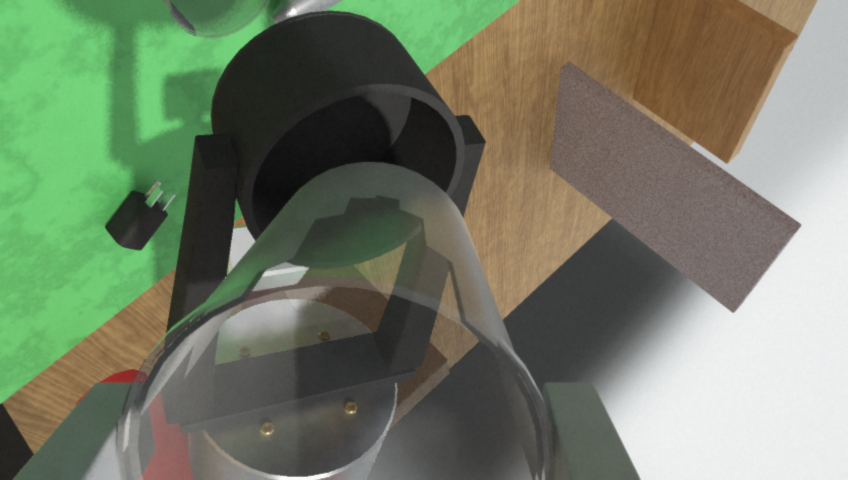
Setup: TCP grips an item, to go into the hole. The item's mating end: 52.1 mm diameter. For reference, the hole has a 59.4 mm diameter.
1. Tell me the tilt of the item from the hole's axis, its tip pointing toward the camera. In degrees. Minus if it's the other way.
-32
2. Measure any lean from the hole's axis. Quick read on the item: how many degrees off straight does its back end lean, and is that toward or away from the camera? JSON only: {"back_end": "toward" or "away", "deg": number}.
{"back_end": "toward", "deg": 32}
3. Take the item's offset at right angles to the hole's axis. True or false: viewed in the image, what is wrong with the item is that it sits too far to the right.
False
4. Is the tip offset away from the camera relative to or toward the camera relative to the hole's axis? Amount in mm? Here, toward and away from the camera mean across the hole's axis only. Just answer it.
4 mm away
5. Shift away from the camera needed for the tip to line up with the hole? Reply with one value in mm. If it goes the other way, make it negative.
-4
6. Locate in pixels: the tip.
[372, 258]
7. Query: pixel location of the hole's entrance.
[359, 185]
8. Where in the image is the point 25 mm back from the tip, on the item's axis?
[365, 301]
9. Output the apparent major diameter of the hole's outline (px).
216
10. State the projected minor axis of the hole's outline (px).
152
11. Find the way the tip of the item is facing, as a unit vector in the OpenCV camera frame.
[0.00, -0.37, 0.93]
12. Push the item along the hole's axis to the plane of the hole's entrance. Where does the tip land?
[344, 203]
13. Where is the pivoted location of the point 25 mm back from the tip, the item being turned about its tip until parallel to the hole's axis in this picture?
[409, 331]
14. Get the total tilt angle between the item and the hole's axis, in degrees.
34
